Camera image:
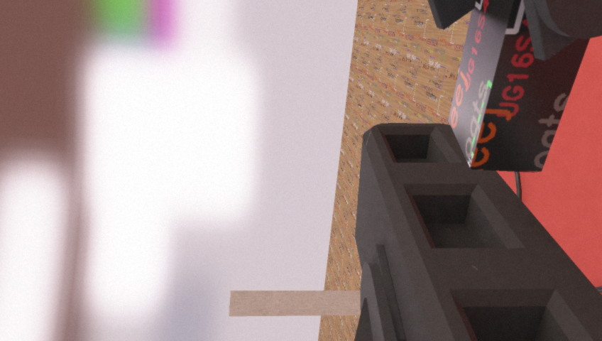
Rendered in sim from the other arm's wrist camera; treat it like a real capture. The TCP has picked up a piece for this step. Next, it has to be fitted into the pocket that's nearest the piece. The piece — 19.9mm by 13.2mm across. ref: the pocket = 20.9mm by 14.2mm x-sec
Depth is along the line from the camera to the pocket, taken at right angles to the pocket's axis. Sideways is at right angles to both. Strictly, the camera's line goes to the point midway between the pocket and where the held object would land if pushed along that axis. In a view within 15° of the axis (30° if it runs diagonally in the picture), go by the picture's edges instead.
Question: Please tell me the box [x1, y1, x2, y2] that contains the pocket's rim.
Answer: [412, 187, 510, 242]
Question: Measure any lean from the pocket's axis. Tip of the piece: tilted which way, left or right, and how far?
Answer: 2° to the left
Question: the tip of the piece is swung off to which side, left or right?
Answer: left
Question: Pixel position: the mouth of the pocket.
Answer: (457, 212)
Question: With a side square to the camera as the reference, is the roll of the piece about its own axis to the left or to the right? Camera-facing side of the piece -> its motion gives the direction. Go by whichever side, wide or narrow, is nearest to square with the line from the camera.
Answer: right
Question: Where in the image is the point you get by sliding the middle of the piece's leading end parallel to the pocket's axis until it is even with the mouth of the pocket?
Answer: (476, 203)
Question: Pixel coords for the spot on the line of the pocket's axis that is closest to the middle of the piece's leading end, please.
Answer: (468, 154)
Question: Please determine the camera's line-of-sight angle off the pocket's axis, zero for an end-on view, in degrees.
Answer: 59°
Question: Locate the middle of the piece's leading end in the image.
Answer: (489, 147)
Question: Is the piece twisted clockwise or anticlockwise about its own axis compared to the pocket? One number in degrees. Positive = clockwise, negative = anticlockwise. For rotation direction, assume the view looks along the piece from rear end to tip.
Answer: 5
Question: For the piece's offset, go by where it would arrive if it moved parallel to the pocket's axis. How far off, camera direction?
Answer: 6 mm too far from the camera.
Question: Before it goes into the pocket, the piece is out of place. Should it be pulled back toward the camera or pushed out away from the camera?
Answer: Pulled back
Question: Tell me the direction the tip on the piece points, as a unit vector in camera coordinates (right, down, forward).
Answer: [-0.01, 0.84, 0.55]
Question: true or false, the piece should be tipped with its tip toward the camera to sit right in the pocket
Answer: true
